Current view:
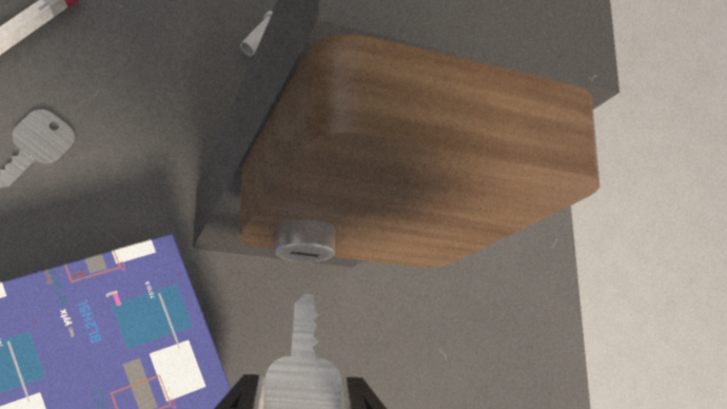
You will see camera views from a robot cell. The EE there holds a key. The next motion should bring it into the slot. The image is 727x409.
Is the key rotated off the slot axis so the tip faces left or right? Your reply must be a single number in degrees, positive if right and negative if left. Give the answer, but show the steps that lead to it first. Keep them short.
Tip at [309, 295]
30 mm back along its center line: [302, 399]
If it were straight, that would be at [306, 399]
The difference has a component of 4.7 px left
At about 3.6 px/mm, that's 4.7 / 3.6 = 1.3 mm
Its rear end leans asin(1.3 / 30) = 2° that way, so its tip points right
=> 2
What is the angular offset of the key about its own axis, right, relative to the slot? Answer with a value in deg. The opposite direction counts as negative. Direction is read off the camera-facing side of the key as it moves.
-19
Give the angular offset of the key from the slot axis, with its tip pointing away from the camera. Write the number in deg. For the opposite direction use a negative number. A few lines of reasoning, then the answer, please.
If it were straight, the key would be seen about 76° from end-on
It's seen about 74° from end-on
Its rear end leans 76 - 74 = 2° towards the camera, so its tip points away from the camera
=> 2
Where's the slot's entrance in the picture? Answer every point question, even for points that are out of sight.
[304, 254]
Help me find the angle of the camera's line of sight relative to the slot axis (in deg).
72
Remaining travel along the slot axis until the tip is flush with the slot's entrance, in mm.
11.5 mm
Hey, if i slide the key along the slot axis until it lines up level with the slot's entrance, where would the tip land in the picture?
[309, 257]
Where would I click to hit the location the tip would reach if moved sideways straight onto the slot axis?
[303, 292]
